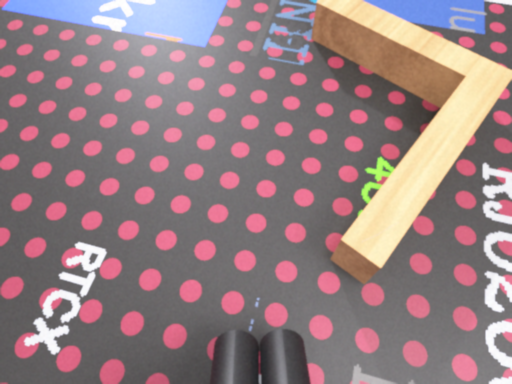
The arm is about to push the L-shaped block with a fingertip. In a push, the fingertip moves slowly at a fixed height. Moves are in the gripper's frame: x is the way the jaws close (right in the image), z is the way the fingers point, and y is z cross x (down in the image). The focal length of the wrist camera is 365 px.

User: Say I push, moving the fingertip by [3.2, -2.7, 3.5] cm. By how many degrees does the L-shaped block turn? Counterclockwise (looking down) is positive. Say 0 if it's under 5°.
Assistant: 0

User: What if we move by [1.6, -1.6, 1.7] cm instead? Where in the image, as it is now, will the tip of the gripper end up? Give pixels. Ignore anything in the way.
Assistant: [307, 269]

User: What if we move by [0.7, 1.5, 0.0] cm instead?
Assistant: [283, 380]

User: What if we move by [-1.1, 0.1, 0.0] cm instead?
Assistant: [223, 350]
